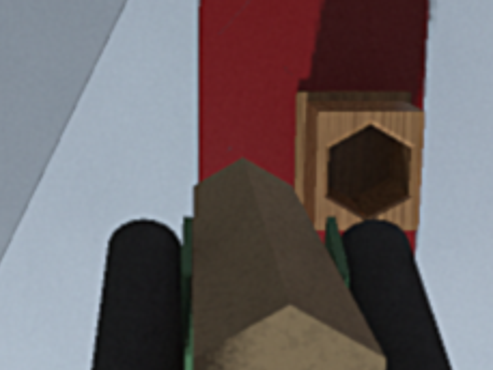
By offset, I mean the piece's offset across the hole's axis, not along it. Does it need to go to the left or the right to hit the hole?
right
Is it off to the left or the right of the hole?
left
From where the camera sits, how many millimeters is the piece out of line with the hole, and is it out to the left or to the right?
30 mm, to the left
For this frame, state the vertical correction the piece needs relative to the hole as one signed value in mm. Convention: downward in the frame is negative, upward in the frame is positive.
+1 mm
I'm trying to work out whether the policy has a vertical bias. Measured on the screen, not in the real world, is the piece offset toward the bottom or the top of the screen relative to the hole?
Bottom
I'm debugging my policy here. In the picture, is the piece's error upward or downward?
Downward
